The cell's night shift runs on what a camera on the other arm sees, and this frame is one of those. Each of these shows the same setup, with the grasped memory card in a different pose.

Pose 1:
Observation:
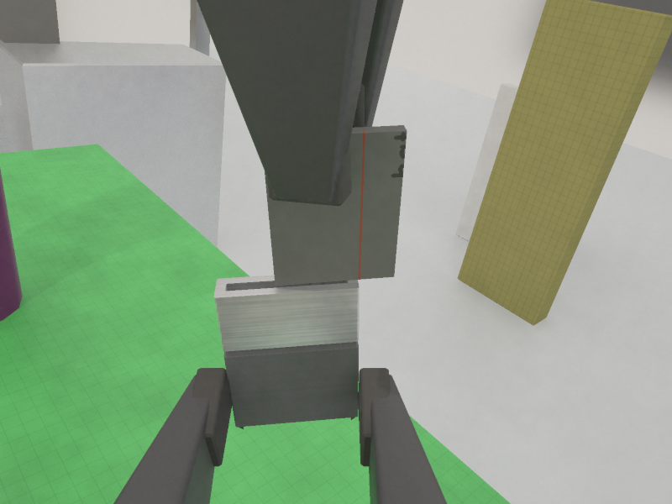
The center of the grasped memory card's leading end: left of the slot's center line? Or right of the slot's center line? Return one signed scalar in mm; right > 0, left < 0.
+9.6

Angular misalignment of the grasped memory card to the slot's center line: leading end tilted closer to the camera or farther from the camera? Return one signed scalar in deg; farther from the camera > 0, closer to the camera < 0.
+6

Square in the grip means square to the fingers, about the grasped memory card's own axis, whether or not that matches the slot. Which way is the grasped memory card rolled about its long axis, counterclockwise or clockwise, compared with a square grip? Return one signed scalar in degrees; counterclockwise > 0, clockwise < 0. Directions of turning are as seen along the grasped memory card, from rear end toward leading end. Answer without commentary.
+23

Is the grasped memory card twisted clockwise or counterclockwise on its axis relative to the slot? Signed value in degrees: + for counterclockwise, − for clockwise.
+1

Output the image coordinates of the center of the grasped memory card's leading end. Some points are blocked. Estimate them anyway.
[334, 278]

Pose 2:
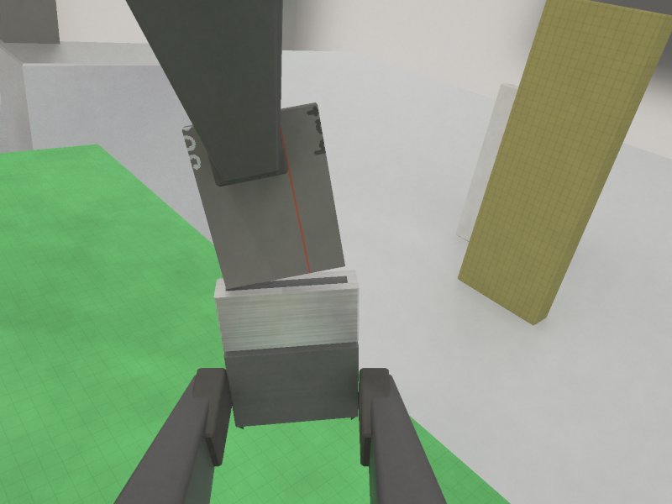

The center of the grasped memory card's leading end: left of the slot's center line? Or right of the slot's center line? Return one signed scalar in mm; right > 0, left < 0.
-0.1

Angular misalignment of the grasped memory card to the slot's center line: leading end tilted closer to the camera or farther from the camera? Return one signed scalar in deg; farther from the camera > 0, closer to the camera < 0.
-8

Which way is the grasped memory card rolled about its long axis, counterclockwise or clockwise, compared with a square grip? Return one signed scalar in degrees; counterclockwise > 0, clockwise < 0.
-3

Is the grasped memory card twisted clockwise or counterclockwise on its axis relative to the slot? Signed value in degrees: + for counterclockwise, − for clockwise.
+1

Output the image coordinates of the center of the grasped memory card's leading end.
[286, 276]

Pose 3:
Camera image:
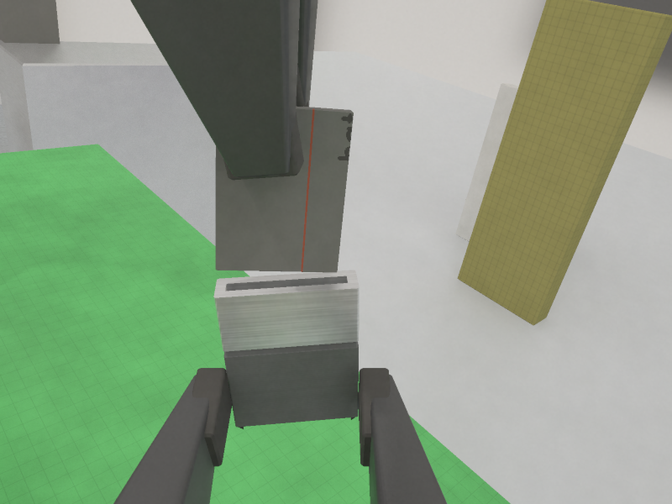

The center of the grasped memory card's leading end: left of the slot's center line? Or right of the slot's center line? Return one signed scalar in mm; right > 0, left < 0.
-1.7

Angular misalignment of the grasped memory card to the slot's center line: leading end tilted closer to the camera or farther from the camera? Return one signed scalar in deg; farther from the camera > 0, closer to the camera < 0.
-7

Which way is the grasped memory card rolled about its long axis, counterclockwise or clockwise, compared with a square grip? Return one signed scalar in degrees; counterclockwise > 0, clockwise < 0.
+14

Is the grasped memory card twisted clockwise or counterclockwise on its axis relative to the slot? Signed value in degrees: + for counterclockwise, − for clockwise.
+3

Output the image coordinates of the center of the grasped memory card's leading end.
[277, 269]

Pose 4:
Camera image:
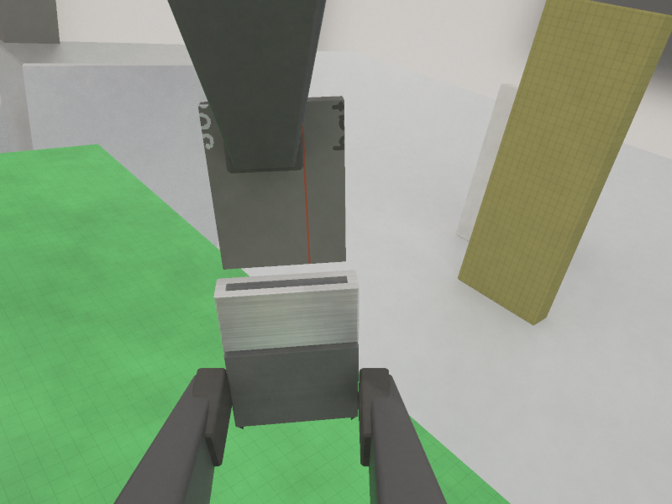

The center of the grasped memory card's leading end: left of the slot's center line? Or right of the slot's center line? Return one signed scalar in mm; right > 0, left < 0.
-0.1

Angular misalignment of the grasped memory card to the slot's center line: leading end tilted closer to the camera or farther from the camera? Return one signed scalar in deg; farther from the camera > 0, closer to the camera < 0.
0

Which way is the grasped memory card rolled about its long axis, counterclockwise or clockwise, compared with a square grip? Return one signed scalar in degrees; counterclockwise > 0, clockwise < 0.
0

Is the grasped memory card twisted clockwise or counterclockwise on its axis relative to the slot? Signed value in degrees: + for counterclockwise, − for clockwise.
0

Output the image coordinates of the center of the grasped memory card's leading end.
[284, 263]

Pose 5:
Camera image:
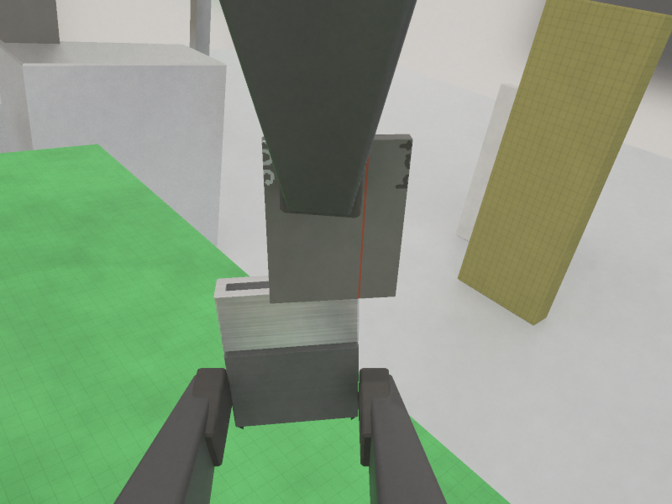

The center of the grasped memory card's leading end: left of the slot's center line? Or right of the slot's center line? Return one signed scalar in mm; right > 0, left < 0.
+8.8

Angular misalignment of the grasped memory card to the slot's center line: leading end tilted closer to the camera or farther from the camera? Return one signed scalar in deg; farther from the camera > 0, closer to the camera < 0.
+2

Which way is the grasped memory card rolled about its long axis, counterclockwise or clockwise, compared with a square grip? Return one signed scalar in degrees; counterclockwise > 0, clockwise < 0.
+13

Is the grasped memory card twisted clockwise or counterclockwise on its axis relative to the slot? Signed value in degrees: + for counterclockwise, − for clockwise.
+2

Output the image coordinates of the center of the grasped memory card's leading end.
[332, 297]

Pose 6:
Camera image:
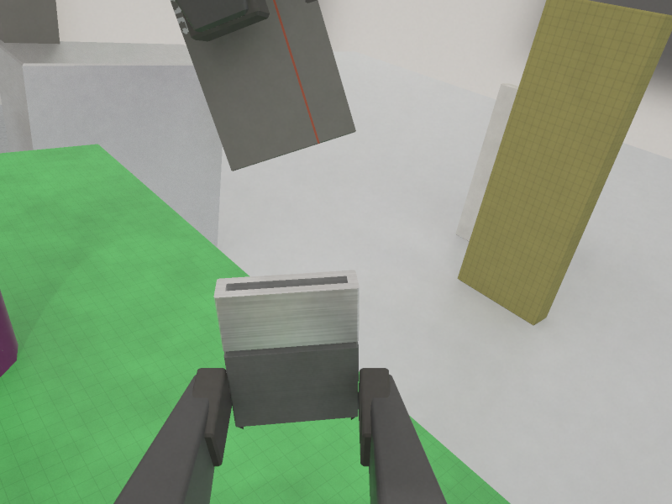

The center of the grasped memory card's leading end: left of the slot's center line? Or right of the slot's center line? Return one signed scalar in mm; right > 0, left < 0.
+3.1

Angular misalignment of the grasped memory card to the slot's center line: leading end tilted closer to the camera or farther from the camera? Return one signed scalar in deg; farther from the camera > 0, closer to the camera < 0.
-17

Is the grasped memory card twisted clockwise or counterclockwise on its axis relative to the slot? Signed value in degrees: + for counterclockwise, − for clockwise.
+1

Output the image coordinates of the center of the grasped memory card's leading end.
[294, 151]

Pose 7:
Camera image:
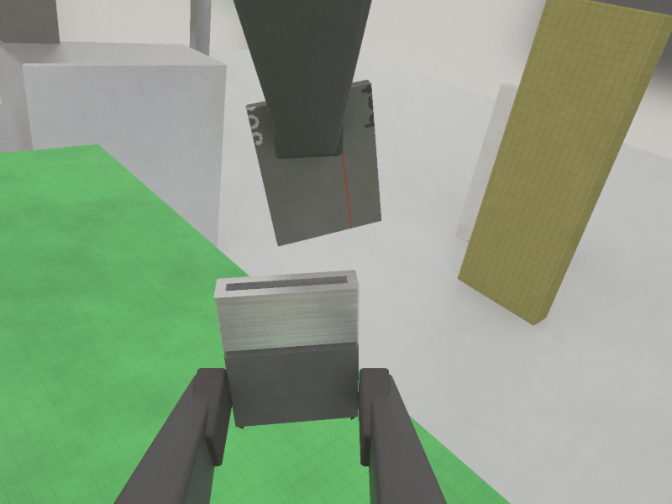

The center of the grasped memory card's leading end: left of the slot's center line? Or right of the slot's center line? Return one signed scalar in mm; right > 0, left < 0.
+9.5

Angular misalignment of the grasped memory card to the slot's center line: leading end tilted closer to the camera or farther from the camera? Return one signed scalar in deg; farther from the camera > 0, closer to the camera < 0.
+6

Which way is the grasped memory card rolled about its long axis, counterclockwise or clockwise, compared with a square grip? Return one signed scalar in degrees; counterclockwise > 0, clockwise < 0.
+9

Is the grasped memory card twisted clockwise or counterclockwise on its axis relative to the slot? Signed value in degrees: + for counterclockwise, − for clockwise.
+9

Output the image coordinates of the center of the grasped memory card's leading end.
[329, 231]

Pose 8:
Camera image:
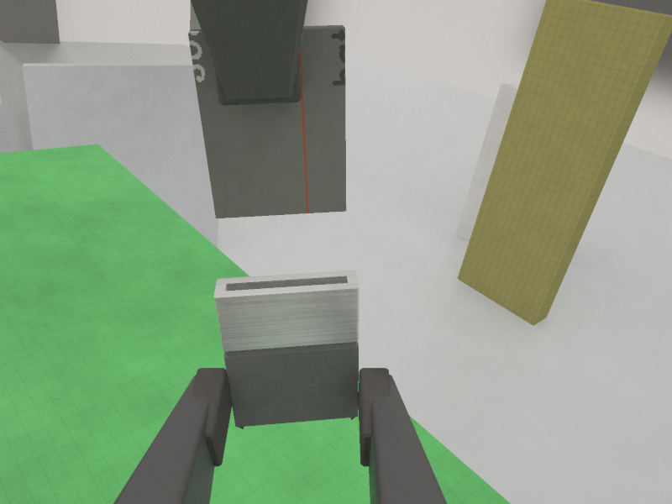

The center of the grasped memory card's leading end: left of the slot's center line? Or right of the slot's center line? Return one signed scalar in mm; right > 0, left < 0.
0.0

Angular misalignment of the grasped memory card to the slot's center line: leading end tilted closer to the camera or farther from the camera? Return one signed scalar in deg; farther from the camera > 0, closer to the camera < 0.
0

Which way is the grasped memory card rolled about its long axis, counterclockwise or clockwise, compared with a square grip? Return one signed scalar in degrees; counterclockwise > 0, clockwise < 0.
0

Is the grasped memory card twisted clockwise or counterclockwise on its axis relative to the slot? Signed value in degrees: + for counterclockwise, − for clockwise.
0

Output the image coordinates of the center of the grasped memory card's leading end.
[281, 212]
